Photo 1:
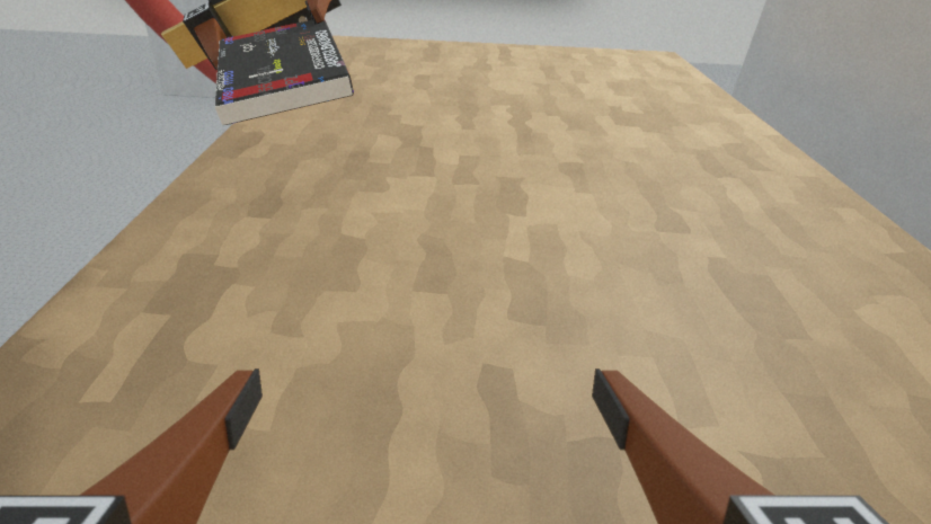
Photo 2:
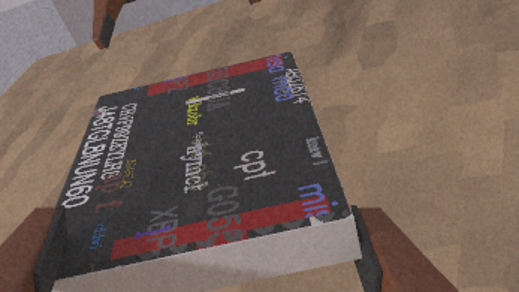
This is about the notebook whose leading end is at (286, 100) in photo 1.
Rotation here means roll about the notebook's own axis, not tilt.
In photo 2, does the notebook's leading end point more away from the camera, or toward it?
Away

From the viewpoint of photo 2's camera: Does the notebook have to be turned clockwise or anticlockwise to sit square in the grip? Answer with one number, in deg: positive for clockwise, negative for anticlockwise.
14.0

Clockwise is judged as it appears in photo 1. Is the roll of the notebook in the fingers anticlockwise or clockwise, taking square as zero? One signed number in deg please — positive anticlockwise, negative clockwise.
-14.0

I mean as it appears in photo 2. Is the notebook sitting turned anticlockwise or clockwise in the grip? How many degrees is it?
Anticlockwise, 14.0°

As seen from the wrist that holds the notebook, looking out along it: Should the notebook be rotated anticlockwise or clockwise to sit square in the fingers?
Clockwise
